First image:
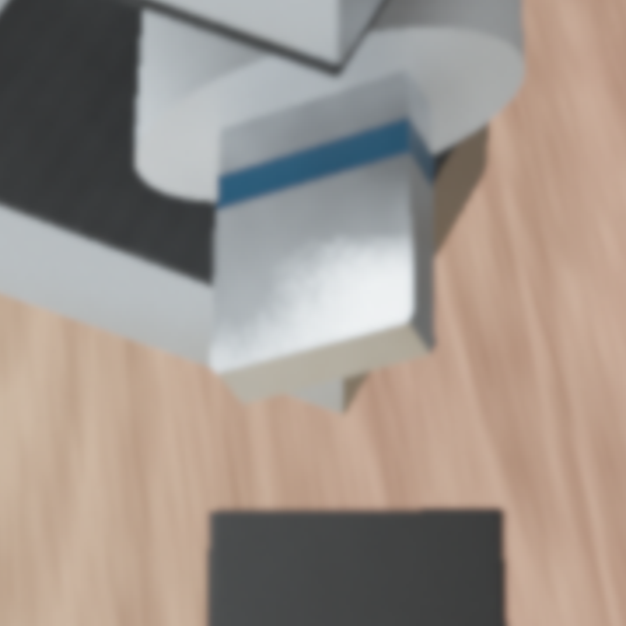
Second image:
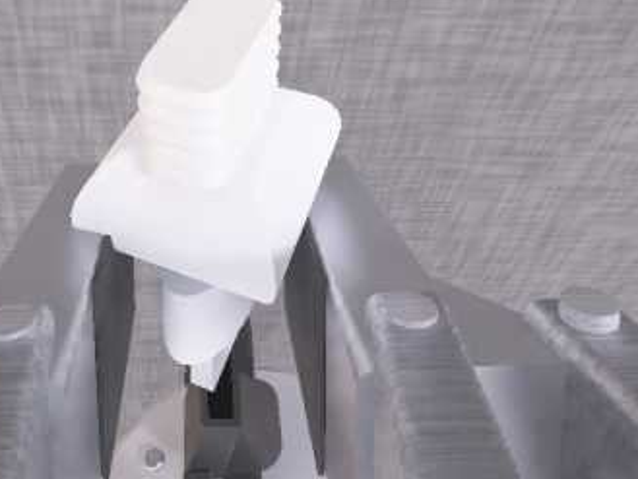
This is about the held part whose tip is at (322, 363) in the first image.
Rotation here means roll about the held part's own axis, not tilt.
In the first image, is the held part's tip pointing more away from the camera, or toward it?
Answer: toward

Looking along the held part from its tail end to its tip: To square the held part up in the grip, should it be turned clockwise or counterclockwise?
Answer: counterclockwise

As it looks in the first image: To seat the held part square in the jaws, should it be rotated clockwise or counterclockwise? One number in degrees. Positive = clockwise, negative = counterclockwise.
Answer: 24
